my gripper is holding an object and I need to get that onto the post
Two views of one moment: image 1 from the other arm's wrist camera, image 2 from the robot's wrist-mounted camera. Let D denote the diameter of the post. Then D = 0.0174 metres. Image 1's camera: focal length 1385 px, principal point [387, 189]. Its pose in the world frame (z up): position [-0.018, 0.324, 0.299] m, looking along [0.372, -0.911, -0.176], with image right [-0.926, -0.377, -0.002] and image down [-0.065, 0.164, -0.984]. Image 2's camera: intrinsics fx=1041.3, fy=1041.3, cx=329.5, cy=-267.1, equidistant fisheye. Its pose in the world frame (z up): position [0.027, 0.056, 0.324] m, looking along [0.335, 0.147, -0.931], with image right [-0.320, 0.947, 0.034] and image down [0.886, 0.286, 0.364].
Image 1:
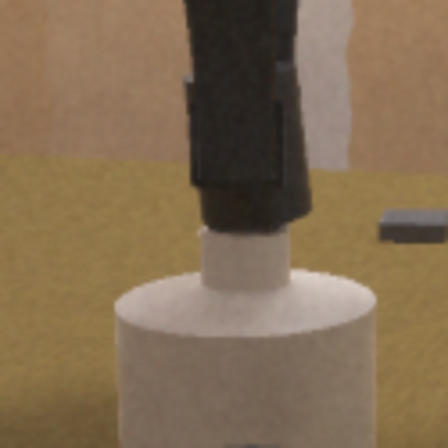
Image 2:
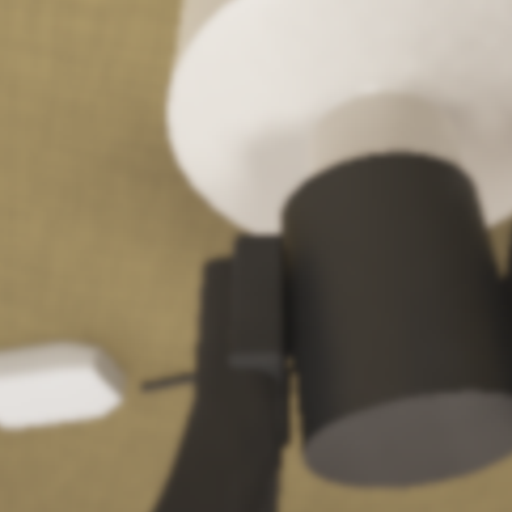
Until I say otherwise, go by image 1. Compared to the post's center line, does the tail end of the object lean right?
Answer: No

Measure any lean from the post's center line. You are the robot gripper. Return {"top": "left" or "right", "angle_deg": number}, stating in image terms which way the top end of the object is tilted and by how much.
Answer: {"top": "left", "angle_deg": 6}

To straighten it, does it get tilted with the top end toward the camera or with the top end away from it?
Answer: Top away

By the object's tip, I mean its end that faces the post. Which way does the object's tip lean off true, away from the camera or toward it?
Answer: Away

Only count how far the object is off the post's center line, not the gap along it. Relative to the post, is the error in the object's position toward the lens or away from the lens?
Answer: Away from the lens

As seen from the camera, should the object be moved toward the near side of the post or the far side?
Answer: near
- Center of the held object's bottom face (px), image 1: [257, 215]
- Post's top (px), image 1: [244, 226]
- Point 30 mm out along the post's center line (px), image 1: [241, 71]
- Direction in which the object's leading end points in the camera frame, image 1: [0.10, 0.97, 0.24]
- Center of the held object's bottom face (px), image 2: [379, 212]
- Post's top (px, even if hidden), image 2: [389, 213]
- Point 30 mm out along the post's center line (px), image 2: [414, 445]
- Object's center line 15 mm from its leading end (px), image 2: [400, 329]
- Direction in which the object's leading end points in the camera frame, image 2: [-0.11, -0.45, 0.89]
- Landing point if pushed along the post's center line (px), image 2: [377, 199]
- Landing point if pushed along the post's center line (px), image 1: [258, 225]
